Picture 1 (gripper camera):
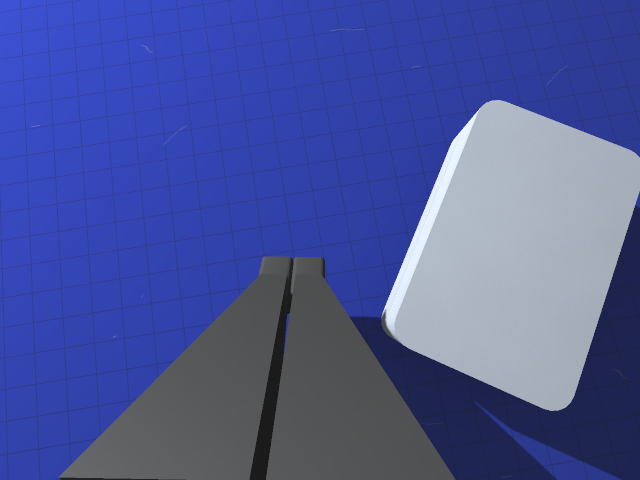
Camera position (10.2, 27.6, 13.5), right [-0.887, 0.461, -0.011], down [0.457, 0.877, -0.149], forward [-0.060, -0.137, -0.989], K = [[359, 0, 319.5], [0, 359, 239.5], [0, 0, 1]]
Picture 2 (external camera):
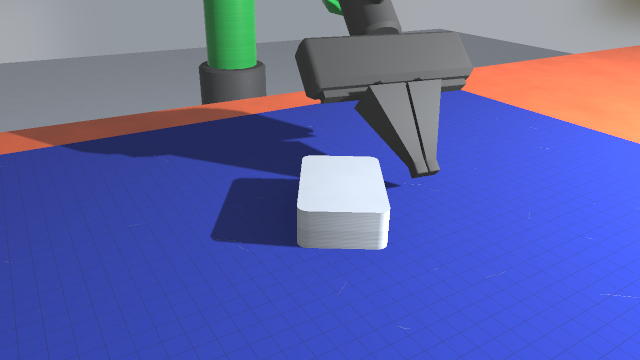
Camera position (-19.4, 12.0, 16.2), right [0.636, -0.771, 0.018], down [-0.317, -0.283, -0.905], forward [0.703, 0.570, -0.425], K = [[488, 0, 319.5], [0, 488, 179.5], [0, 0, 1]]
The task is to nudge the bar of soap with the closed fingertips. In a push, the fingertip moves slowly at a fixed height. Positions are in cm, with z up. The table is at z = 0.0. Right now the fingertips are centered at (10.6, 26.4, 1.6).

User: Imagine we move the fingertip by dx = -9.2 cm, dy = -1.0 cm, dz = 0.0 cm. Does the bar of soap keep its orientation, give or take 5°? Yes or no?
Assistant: No

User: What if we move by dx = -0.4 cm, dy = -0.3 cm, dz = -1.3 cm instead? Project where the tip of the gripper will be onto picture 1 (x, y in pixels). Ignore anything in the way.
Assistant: (302, 259)
